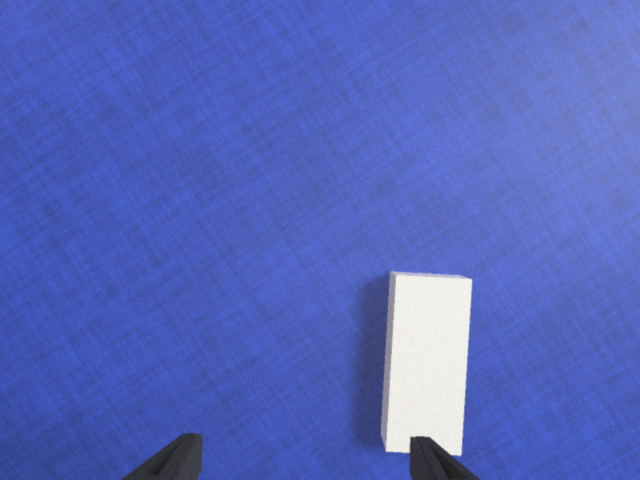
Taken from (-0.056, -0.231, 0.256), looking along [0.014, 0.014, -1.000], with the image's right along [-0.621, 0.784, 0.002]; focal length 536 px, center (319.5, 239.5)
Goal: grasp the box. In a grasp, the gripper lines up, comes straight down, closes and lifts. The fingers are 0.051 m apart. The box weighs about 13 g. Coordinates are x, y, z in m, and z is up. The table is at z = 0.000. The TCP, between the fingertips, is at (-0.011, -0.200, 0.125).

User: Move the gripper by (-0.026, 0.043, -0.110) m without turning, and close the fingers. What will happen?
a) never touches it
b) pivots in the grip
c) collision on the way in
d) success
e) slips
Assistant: d

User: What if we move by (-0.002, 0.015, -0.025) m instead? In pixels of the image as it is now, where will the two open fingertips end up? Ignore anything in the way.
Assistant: (264, 443) and (438, 445)

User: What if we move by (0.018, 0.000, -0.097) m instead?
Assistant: (225, 390) and (344, 392)

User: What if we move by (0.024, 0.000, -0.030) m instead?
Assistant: (174, 472) and (343, 474)

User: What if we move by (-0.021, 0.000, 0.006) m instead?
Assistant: (252, 391) and (470, 394)
